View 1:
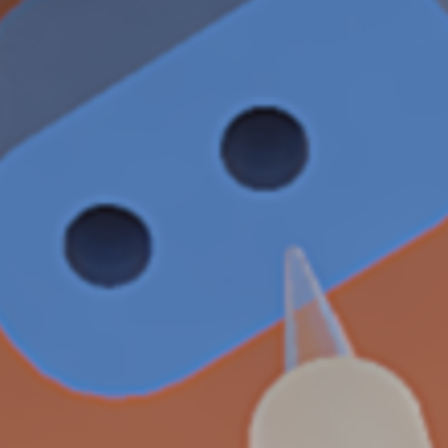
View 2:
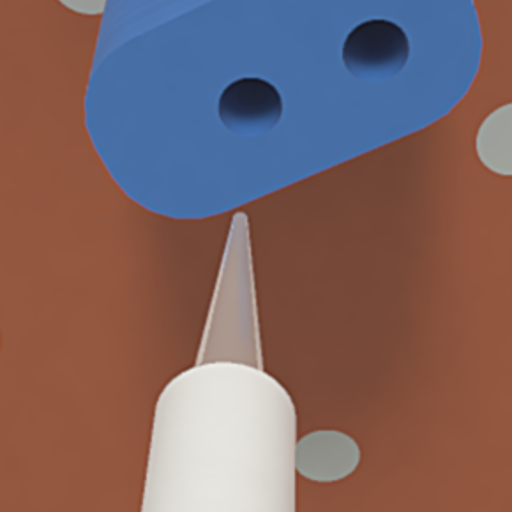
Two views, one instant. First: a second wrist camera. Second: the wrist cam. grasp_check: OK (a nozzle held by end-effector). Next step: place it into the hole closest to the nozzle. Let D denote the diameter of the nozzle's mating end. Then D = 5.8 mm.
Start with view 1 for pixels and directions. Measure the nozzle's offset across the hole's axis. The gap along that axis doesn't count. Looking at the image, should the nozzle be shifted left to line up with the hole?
Yes
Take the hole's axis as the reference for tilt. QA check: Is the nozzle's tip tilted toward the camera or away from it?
The tip is tilted 2° toward the camera.
